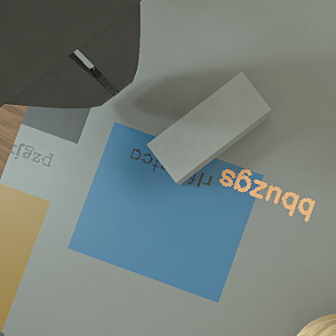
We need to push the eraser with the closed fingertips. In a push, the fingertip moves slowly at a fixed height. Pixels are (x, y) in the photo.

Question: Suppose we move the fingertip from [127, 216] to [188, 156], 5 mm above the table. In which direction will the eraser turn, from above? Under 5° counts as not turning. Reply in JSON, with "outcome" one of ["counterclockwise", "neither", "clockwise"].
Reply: {"outcome": "neither"}
